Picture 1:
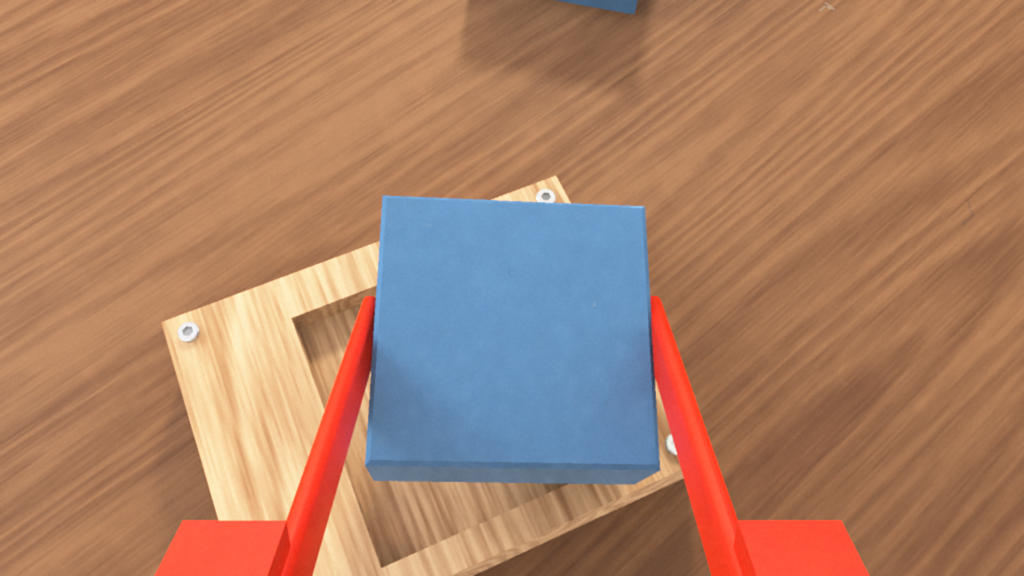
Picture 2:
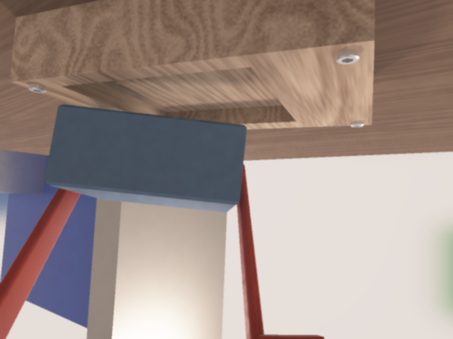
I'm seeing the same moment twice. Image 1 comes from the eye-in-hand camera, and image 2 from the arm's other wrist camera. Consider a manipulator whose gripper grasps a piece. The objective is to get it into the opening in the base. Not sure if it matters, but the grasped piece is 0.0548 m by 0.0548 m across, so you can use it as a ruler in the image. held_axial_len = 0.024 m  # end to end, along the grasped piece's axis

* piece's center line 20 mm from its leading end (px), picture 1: (513, 331)
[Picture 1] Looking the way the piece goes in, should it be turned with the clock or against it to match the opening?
Against it
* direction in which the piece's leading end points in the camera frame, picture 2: [0.10, -0.98, 0.16]
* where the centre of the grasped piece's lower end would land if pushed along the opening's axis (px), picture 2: (166, 106)
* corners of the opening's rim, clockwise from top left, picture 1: (291, 318), (527, 227), (641, 450), (381, 568)
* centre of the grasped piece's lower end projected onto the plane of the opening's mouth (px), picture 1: (505, 374)
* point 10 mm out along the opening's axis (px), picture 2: (193, 133)
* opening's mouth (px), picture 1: (461, 382)
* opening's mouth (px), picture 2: (194, 106)
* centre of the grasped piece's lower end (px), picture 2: (164, 136)
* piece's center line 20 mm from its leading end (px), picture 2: (157, 191)
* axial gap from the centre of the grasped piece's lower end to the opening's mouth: 11.4 mm
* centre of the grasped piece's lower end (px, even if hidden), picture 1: (506, 357)
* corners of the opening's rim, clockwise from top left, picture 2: (60, 86), (250, 67), (296, 121), (164, 127)
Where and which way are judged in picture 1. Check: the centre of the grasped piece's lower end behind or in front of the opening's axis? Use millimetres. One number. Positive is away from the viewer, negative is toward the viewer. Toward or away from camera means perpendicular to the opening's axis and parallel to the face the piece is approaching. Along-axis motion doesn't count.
1.6
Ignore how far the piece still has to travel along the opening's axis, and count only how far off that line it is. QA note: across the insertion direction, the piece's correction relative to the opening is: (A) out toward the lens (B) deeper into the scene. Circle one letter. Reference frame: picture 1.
A
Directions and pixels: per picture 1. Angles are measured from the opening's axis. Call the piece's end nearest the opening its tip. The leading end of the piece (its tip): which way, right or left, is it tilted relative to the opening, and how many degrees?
Left, 3°
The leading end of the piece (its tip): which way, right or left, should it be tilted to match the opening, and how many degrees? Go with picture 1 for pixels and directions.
Right, 3°
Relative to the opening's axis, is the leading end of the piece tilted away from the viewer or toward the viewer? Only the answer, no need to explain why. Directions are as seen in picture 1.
away
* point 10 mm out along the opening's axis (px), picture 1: (459, 368)
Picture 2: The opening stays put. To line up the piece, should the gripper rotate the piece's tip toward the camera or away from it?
Rotate the tip 4° toward the camera.
